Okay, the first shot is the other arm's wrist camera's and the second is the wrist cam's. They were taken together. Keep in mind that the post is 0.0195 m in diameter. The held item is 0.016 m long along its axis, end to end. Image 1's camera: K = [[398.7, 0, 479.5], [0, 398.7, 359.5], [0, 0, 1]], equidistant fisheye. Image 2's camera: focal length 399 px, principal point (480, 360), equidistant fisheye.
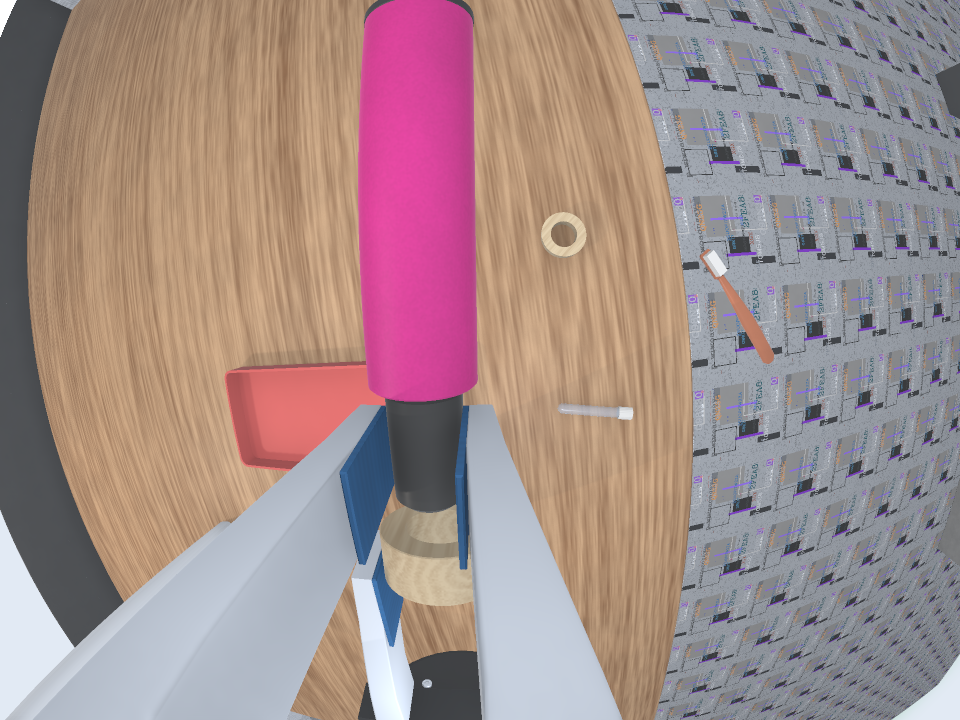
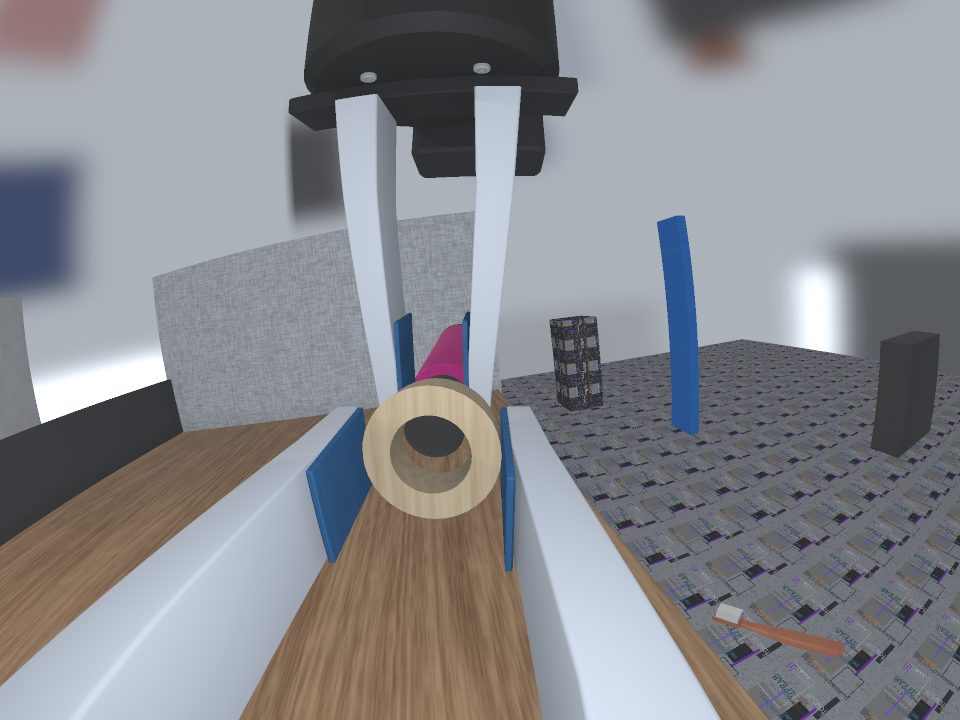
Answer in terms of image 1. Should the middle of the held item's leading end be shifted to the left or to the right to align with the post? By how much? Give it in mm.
Left, 2.3 mm
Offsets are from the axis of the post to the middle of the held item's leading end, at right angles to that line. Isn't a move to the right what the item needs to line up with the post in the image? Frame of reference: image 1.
No
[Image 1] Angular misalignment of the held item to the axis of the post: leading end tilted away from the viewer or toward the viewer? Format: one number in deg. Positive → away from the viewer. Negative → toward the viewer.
10
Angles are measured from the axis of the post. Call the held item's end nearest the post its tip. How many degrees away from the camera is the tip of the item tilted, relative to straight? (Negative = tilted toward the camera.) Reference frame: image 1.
10°
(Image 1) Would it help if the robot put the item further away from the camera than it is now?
Yes
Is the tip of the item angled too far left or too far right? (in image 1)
Too far right
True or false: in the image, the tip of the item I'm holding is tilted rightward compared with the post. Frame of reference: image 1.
True
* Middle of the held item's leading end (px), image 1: (441, 525)
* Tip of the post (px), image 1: (431, 496)
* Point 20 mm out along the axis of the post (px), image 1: (435, 548)
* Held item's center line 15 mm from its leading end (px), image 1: (444, 567)
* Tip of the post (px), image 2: (433, 432)
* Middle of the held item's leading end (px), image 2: (437, 439)
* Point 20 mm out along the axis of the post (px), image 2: (423, 464)
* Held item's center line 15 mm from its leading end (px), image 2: (430, 454)
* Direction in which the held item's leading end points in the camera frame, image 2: [0.02, -0.07, 1.00]
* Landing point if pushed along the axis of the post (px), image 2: (441, 427)
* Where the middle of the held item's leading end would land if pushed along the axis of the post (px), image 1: (439, 500)
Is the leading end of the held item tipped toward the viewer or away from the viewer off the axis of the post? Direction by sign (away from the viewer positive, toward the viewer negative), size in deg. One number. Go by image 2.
10
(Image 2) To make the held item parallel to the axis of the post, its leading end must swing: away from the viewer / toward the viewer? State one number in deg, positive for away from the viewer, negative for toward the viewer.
-10
